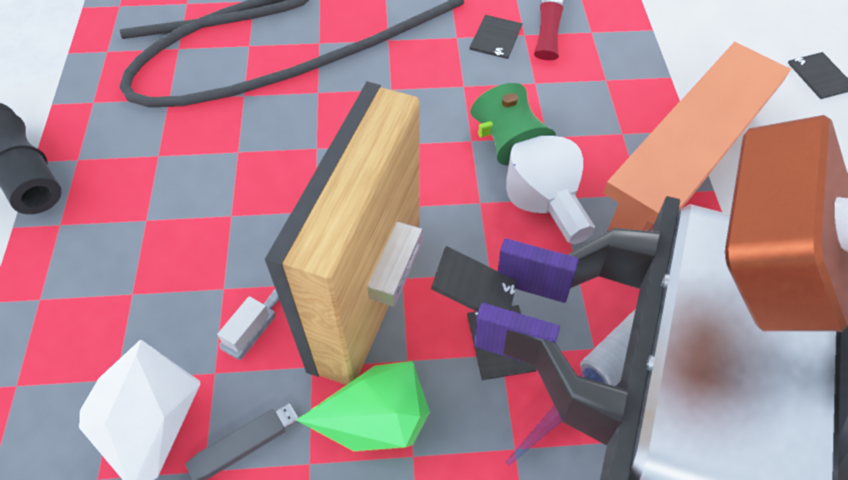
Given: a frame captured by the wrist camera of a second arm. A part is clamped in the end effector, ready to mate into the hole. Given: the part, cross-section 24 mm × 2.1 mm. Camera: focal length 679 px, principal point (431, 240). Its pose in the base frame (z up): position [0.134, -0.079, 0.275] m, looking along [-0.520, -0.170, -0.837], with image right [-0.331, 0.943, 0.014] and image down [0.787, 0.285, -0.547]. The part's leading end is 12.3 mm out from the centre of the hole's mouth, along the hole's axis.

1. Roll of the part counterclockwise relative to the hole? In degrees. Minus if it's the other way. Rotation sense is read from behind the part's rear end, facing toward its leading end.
-18
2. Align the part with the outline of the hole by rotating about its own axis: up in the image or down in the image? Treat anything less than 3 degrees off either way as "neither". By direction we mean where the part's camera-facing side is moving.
down
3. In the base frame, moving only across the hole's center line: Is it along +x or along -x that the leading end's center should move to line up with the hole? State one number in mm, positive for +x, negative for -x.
0.4
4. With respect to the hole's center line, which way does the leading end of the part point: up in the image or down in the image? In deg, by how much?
9 degrees up
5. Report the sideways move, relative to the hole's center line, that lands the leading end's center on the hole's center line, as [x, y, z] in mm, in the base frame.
[0.4, 0.0, -6.8]
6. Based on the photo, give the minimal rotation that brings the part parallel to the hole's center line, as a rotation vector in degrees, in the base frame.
[18, 0, 0]
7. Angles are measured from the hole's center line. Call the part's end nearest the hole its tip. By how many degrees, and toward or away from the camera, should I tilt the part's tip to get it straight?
15 degrees, away from the camera.
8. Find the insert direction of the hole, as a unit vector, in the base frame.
[0.00, -1.00, 0.00]
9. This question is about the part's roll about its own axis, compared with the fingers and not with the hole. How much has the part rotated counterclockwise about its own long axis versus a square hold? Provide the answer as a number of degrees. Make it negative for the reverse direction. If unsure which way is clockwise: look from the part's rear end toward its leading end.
-18
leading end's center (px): (438, 266)
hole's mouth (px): (408, 267)
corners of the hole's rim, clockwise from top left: (418, 241), (418, 244), (397, 294), (397, 291)
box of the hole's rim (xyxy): [397, 241, 418, 294]
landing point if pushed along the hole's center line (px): (408, 257)
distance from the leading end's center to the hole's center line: 6.8 mm
